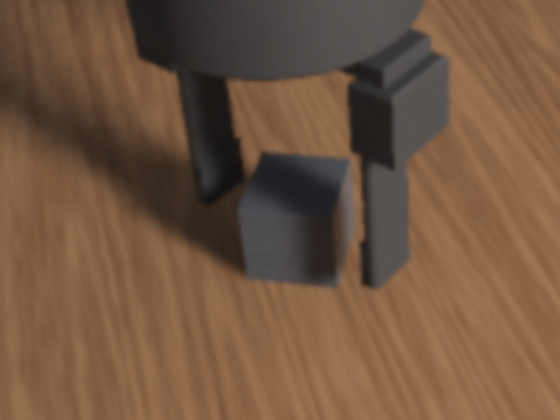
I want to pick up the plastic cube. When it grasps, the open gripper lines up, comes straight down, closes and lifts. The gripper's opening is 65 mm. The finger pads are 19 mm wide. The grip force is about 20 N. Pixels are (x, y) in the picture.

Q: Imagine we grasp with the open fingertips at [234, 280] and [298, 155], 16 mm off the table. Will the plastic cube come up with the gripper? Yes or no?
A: Yes
